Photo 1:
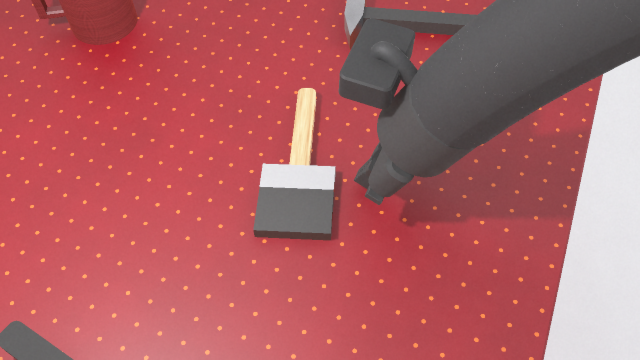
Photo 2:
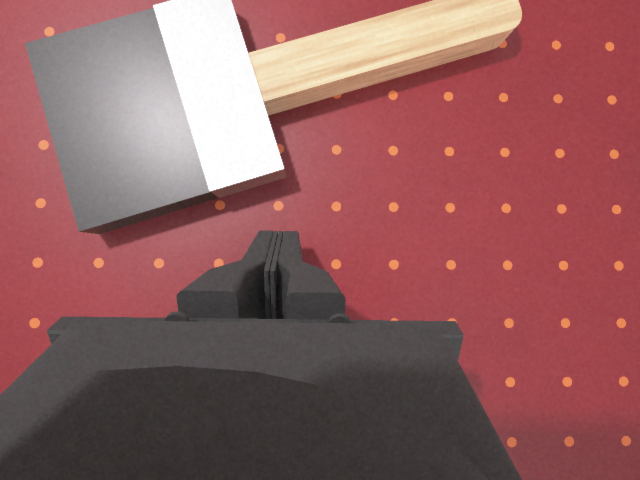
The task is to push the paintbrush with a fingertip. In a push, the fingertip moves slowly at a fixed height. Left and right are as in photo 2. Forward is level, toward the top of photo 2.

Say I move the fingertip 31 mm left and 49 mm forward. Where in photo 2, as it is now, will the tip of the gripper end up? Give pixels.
(190, 121)

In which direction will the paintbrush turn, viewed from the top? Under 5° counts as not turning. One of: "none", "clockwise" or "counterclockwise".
clockwise

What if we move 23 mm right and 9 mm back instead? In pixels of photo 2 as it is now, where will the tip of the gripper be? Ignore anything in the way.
(346, 285)

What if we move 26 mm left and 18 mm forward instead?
(204, 207)

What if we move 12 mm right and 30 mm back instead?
(314, 346)

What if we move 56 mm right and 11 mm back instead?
(438, 290)

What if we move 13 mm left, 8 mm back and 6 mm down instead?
(245, 282)

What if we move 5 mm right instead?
(292, 260)
